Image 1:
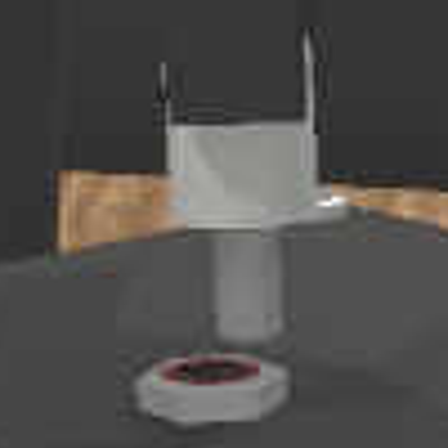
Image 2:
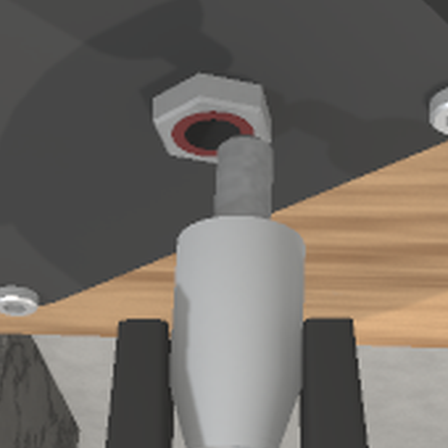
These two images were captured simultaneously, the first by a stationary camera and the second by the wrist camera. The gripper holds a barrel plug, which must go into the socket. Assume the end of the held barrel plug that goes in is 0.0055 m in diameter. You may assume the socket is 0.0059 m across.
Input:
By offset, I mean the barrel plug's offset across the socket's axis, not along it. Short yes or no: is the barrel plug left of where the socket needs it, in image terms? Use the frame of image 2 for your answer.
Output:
No
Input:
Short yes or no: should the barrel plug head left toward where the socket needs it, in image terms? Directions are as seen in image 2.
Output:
Yes
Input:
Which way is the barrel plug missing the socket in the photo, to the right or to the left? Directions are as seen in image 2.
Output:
It's missing it to the right.
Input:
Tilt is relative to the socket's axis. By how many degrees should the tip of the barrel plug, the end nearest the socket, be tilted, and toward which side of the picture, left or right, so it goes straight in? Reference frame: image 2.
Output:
2.9° to the left
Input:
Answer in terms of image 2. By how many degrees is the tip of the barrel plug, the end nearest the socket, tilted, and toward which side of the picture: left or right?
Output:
2.9° to the right
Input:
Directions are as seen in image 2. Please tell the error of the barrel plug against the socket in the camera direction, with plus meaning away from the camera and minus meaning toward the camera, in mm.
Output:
-3.8 mm
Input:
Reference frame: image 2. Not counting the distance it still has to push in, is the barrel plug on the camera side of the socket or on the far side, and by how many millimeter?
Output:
On the camera side, 3.8 mm.
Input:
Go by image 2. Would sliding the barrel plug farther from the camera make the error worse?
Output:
No
